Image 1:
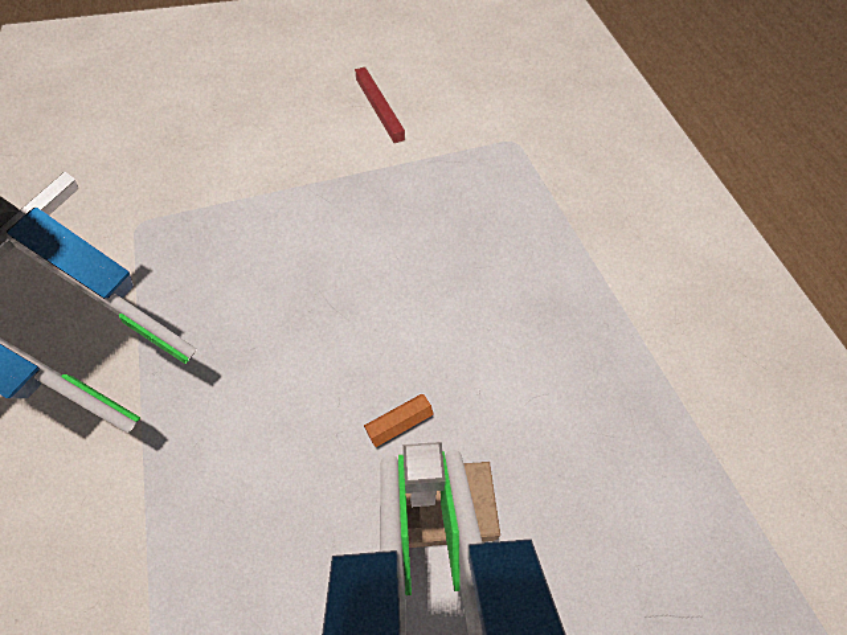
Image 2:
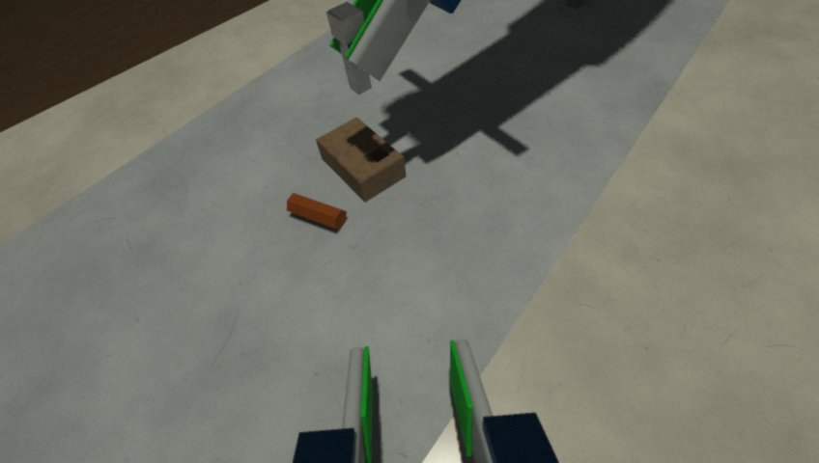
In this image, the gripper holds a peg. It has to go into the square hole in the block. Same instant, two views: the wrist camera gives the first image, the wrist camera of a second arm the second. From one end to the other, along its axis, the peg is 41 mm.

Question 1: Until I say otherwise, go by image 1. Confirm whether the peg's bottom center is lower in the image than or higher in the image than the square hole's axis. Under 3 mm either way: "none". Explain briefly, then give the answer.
Bottom at [422, 494], square hole at [408, 516]
Gap along the axis ≈ 44.2 mm
Pushed straight in, it lands at [421, 514]
Its miss has a component of 2.2 px up in the image
Scale that way ≈ 2.39 px/mm
Offset = 2.2 / 2.39 = 0.9 mm
=> none
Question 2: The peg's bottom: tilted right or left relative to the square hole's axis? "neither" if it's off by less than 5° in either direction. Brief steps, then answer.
Bottom at [422, 494]
30 mm back along its center line: [423, 472]
If it were straight, that would be at [423, 474]
The difference has a component of 0.0 px left
At about 3.17 px/mm, that's 0.0 / 3.17 = 0.0 mm
Its tail end leans asin(0.0 / 30) = 0° that way
=> neither
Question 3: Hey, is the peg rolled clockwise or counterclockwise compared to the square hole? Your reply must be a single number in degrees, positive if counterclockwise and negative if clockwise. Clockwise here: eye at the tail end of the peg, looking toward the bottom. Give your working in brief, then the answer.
Across its bottom, its midline runs from [410, 495] to [433, 493]
Matched to the square hole, that would run from [410, 495] to [433, 493]
So it's rolled about 0°
=> 0
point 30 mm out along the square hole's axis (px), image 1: [408, 503]
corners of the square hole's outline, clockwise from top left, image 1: [397, 506], [419, 504], [420, 527], [398, 529]
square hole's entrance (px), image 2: [378, 154]
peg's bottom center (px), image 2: [360, 88]
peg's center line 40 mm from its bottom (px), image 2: [344, 12]
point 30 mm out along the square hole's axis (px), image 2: [371, 114]
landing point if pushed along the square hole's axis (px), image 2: [372, 150]
